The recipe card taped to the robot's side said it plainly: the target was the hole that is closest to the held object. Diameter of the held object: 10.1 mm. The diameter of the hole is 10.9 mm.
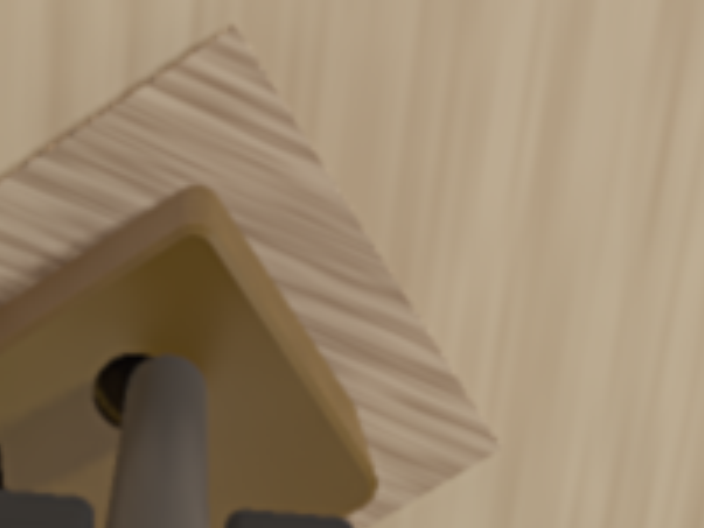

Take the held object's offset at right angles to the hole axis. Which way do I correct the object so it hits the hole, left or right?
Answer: left

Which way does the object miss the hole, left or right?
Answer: right

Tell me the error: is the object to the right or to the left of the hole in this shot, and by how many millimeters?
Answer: To the right, 4 millimeters

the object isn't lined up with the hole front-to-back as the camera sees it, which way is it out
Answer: forward, toward the camera

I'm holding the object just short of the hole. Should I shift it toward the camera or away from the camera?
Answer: I should shift it away from the camera.

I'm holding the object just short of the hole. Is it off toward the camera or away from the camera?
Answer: It's off toward the camera.
